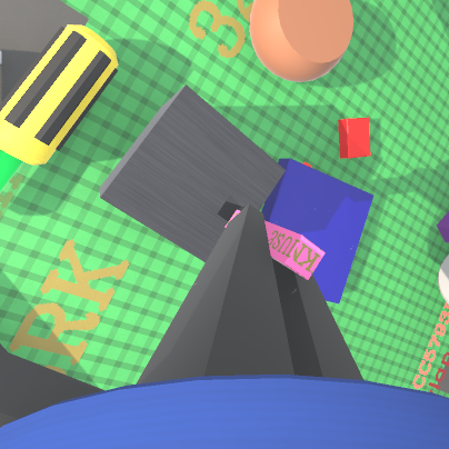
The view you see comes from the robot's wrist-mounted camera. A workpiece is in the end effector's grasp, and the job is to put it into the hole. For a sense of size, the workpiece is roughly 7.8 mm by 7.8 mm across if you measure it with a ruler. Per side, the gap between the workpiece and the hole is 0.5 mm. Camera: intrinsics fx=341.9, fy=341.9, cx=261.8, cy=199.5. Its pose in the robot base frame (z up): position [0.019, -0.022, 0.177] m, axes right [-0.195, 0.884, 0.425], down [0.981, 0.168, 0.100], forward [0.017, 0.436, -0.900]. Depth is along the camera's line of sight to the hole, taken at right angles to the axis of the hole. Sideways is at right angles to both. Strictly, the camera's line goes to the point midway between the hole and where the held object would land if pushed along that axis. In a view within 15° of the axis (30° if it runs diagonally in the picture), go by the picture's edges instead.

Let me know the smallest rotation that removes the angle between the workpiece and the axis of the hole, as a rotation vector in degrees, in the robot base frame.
[-4, 0, 0]

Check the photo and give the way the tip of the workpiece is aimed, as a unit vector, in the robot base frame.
[0.00, 0.06, -1.00]

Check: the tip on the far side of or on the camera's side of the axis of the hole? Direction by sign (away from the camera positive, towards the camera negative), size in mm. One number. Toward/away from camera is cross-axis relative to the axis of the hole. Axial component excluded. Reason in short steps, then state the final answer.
Tip at (238, 224), hole at (232, 210)
Gap along the axis ≈ 6.7 mm
Pushed straight in, it lands at (232, 221)
Its miss has a component of 4.2 px away from the camera
Scale that way ≈ 2.42 px/mm
Offset = 4.2 / 2.42 = 1.7 mm
Answer: 1.7

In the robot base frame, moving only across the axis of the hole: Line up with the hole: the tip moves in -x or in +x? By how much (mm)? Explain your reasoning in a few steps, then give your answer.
Move down in the image ≈ -3.6 mm, along [0.98, -0.21, 0.00]
Move away from the camera ≈ -1.7 mm, along [0.21, 0.98, 0.00]
x: -3.6 × 0.98 + -1.7 × 0.21 = -3.9 mm
Answer: -x, 3.9 mm

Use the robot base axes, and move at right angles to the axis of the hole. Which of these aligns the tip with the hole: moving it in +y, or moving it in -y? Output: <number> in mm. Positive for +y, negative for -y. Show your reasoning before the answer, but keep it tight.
Move down in the image ≈ -3.6 mm, along [0.98, -0.21, 0.00]
Move away from the camera ≈ -1.7 mm, along [0.21, 0.98, 0.00]
y: -3.6 × -0.21 + -1.7 × 0.98 = -0.9 mm
Answer: -0.9

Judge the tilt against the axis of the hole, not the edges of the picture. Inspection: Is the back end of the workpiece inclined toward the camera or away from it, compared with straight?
The back end is inclined 3° toward the camera.

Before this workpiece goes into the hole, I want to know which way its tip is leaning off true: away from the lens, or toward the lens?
Away from the lens

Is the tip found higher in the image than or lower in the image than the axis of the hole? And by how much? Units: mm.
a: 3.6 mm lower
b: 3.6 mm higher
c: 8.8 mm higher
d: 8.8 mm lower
a

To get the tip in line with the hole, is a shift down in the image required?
No

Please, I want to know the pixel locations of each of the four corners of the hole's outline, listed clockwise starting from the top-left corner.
(229, 195), (246, 207), (234, 226), (217, 214)

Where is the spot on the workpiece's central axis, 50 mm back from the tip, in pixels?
(304, 257)

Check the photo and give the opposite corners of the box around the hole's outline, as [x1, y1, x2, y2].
[217, 195, 246, 226]

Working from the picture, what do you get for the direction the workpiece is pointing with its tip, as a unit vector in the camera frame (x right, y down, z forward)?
[-0.37, -0.09, 0.92]

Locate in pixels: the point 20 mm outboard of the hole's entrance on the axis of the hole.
(253, 218)
